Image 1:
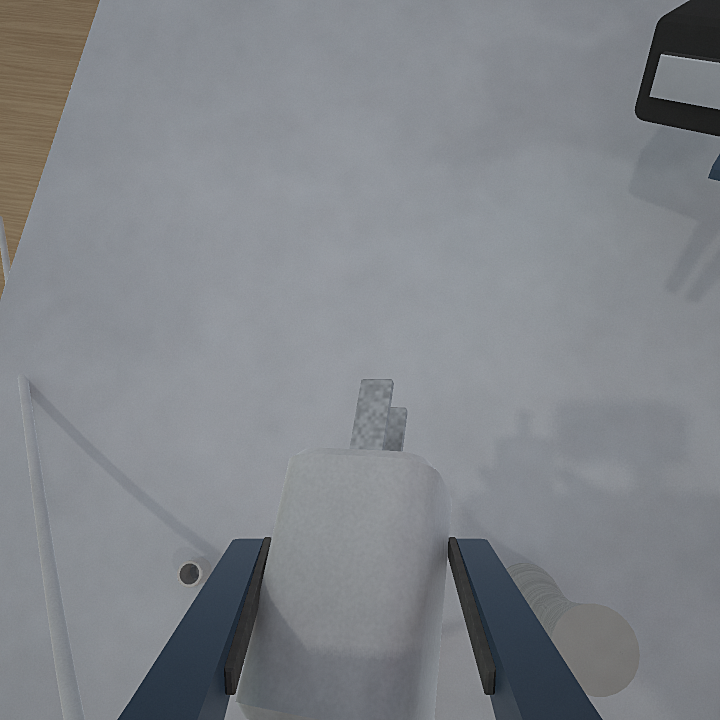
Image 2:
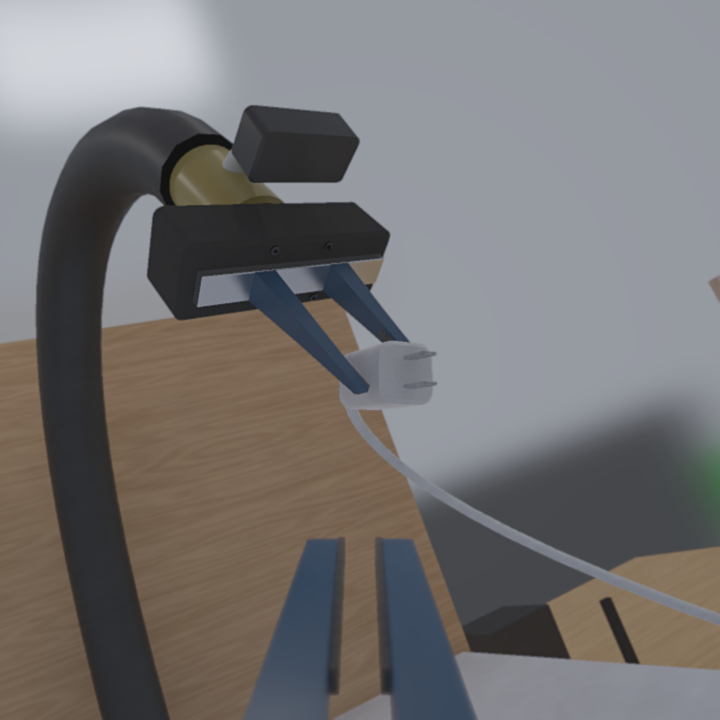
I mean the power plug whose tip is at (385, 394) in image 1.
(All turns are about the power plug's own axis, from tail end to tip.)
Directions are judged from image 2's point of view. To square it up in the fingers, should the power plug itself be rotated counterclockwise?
Yes
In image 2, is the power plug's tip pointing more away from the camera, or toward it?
Toward
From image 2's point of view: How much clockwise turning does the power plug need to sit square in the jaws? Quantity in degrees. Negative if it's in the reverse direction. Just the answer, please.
-16
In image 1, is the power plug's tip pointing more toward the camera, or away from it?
Away
